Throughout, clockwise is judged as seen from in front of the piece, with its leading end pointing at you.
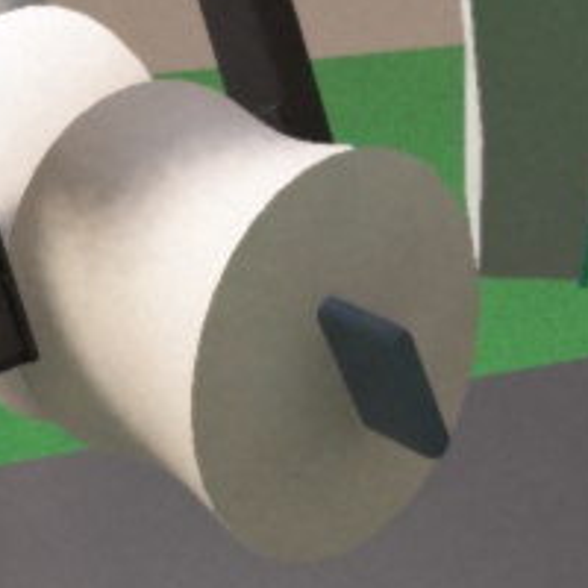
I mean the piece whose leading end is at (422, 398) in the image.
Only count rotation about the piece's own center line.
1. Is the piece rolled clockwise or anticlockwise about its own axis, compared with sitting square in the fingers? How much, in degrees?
Anticlockwise, 27.2 deg

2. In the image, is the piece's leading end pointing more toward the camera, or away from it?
Toward
